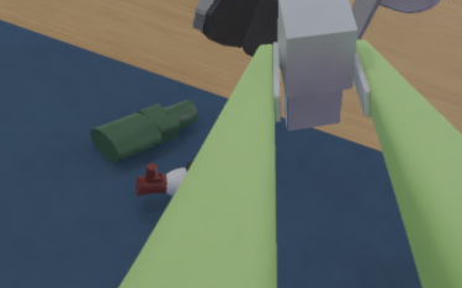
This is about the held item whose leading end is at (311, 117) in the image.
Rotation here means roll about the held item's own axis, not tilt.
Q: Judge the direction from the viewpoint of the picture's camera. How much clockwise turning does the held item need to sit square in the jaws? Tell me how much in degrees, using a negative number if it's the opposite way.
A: +6.2
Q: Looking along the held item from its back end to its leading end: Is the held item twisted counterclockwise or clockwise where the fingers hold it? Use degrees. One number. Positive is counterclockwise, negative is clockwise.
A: +6.2
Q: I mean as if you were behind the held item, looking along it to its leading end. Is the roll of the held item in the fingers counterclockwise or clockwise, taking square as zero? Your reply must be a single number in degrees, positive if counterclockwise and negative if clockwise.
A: +6.2
